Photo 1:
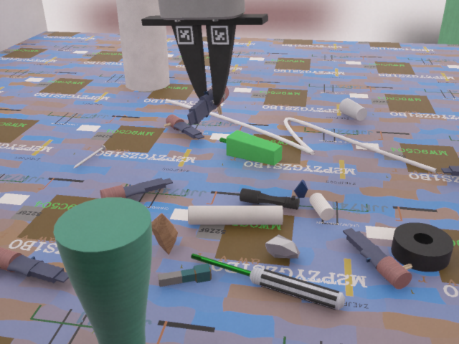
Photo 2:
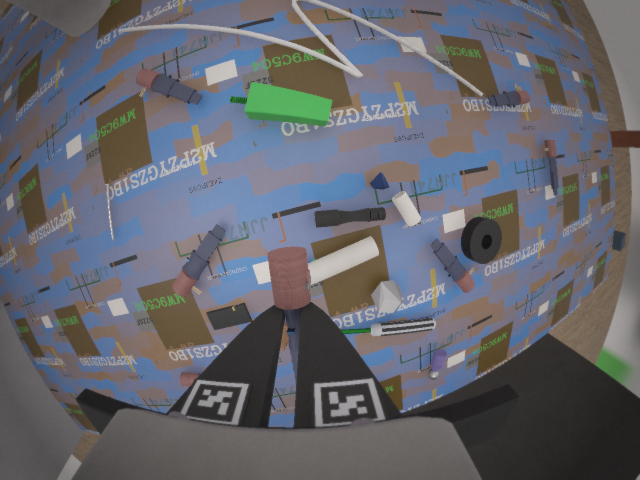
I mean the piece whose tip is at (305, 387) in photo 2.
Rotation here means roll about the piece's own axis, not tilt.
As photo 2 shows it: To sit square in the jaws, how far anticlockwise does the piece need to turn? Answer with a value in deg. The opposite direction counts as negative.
8
